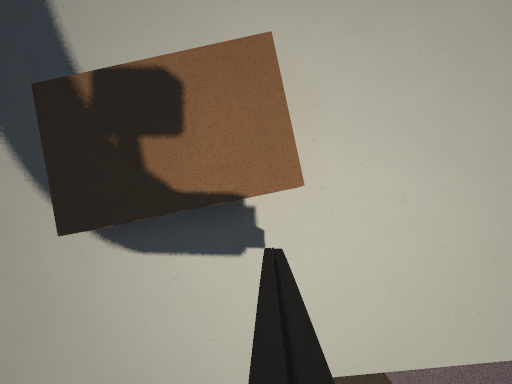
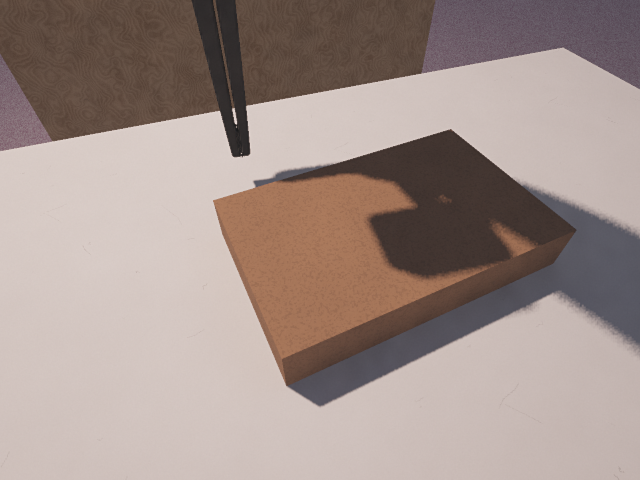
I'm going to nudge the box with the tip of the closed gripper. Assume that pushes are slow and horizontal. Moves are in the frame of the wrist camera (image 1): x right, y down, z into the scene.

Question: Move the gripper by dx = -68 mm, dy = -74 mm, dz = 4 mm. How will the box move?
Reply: It slides along with almost no turn.

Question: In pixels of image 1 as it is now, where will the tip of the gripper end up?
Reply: (184, 158)
